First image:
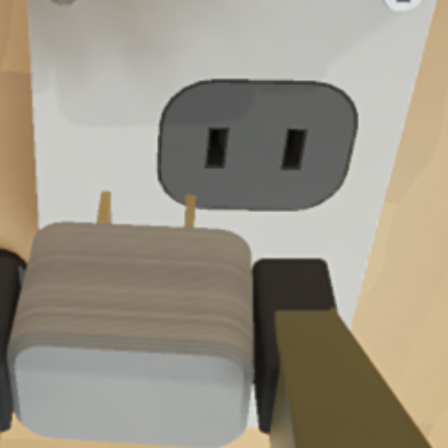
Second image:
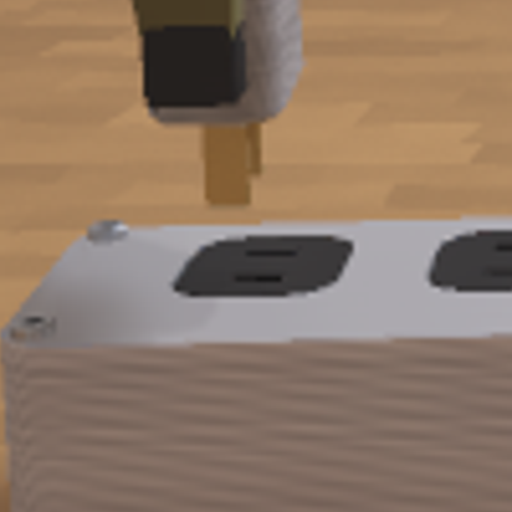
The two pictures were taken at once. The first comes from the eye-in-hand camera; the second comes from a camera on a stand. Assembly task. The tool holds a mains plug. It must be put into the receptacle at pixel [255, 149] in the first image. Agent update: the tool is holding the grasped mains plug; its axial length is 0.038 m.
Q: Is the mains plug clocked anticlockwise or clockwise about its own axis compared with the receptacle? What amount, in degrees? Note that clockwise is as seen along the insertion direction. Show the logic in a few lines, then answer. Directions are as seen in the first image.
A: Across its leading end, its midline runs from (101, 206) to (195, 210)
Matched to the receptacle, that would run from (101, 205) to (195, 211)
So it's rolled about 2° anticlockwise
So: 2° anticlockwise
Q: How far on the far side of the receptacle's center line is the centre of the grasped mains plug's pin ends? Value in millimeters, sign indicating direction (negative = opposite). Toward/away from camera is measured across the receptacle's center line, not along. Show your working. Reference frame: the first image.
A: The first image: leading end at (148, 208), receptacle at (255, 149)
The second image: leading end at (235, 191), receptacle at (264, 265)
Let g be the gap along the axis, d the offset away from the first image's camera, and s the offset to the right in the first image
s ≈ -17.5 mm
In the first image it looks 6.0 mm out along the axis: 0.58 g + 0.81 d + 0.08 s = 6.0
In the second image it looks 11.3 mm out along the axis: 0.96 g - 0.01 d + 0.29 s = 11.3
Solving: g = 17.0 mm, d = -3.1 mm
So: -3.1
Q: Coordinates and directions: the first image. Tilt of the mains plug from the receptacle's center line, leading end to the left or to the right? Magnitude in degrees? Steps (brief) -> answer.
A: Leading end at (148, 208)
30 mm back along its center line: (133, 350)
If it were straight, that would be at (149, 351)
The difference has a component of 16.4 px to the left
At about 7.68 px/mm, that's 16.4 / 7.68 = 2.1 mm
Its tail end leans asin(2.1 / 30) = 4° that way, so its leading end points to the right
So: 4° right
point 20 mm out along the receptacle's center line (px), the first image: (266, 225)
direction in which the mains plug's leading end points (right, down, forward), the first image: [0.10, -0.69, 0.71]
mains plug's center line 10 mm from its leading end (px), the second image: (231, 127)
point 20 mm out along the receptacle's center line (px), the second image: (258, 141)
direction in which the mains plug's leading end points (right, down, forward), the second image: [0.02, 0.98, 0.21]
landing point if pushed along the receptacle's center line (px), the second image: (241, 300)
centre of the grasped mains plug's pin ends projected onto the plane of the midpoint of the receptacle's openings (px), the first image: (147, 144)
